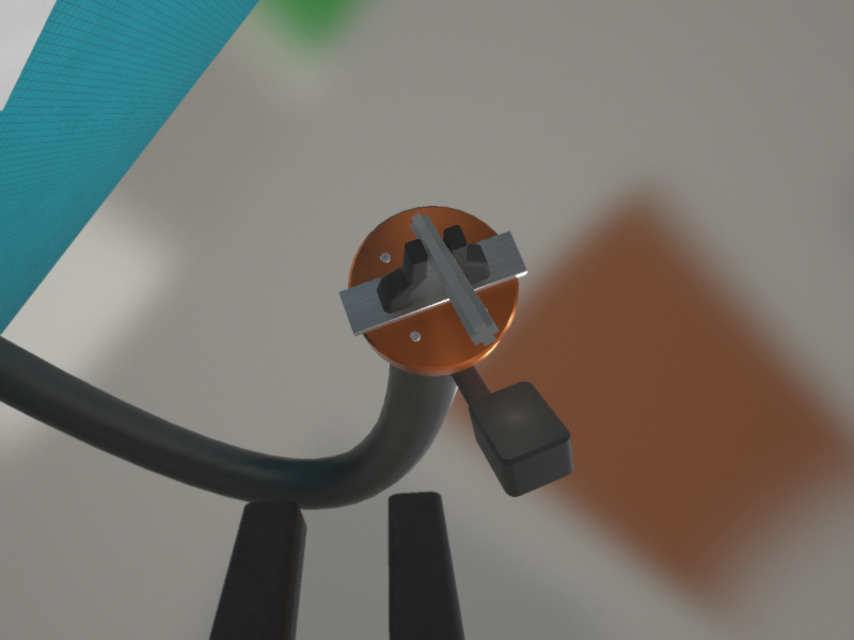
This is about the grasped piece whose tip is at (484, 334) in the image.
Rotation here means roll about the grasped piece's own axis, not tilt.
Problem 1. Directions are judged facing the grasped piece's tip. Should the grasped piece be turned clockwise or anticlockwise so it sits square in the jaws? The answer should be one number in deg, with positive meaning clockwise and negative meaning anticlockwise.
16

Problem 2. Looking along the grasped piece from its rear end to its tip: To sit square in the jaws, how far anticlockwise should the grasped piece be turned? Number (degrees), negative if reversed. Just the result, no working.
16

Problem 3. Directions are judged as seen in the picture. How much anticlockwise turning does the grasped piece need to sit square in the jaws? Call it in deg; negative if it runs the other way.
-16
